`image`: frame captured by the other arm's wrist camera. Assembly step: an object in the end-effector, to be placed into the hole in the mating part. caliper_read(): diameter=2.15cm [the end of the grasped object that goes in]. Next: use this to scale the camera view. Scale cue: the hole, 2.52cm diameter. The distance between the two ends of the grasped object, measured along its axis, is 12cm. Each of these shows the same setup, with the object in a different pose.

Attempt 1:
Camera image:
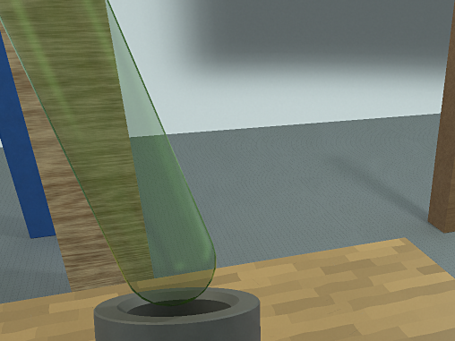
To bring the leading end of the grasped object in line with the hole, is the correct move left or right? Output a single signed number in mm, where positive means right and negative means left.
-2
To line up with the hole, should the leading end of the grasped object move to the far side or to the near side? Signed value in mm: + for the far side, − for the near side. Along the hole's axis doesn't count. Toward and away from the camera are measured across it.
6
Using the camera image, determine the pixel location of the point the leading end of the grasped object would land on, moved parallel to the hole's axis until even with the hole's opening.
(188, 307)

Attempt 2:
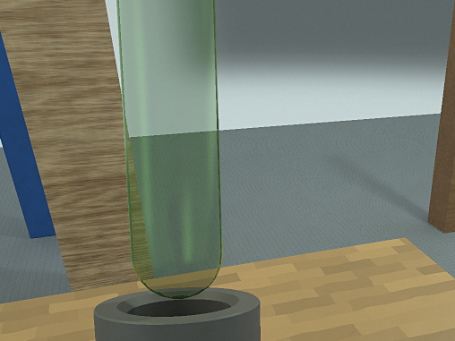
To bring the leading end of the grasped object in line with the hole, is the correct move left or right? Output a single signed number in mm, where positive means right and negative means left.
0
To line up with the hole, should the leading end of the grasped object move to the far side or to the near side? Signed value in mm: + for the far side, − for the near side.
0
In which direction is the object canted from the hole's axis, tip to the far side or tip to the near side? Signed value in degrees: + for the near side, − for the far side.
0
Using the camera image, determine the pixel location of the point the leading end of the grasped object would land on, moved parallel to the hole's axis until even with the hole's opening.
(180, 302)

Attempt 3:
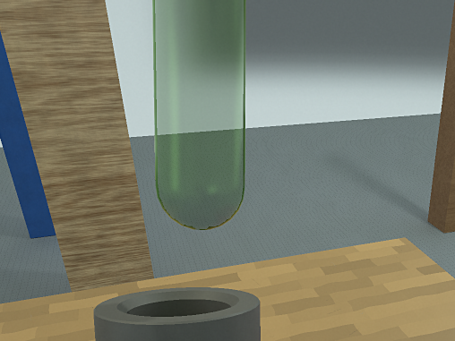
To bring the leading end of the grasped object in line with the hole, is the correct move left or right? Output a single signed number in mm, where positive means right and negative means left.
-6
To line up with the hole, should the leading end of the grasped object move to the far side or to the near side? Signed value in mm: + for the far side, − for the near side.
-2
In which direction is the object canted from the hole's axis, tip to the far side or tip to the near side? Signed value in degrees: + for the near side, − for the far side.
2
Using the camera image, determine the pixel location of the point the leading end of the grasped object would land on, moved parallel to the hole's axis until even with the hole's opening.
(203, 299)

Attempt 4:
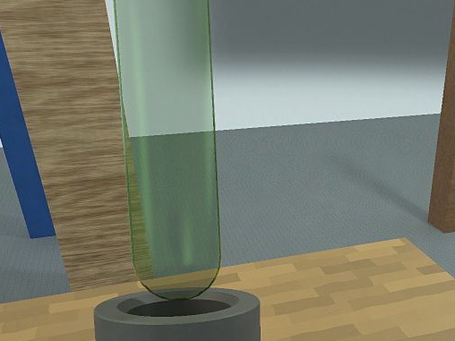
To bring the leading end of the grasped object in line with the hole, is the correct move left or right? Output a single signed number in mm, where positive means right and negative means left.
0
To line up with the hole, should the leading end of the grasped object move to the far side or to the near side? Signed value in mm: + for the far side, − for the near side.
-2
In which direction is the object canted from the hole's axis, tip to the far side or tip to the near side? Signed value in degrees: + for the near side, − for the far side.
1
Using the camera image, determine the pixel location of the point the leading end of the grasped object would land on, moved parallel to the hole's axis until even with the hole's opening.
(180, 300)

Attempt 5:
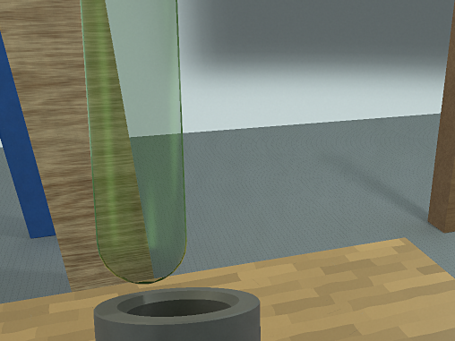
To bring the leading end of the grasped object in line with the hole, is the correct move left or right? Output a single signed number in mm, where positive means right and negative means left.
8
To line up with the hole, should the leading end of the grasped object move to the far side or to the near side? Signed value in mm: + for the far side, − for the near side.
-7
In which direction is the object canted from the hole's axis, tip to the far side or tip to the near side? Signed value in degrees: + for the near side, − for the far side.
0
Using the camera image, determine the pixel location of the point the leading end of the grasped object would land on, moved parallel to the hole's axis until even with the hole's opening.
(146, 298)

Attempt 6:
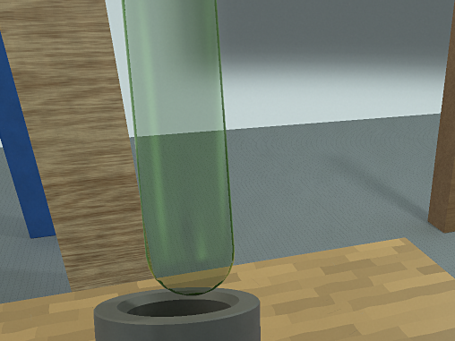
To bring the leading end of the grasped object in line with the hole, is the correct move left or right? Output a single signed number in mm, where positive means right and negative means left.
-4
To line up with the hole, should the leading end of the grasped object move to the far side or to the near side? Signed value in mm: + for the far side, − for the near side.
-1
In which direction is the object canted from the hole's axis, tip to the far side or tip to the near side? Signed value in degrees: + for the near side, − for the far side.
2
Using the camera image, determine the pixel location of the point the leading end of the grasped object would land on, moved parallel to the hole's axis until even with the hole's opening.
(194, 300)
